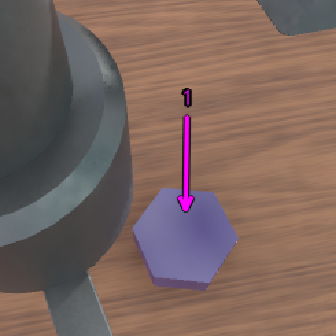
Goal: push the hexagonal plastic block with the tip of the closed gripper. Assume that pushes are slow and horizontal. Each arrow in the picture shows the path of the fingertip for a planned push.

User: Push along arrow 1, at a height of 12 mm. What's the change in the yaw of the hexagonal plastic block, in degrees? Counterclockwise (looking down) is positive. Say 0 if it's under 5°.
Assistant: 0
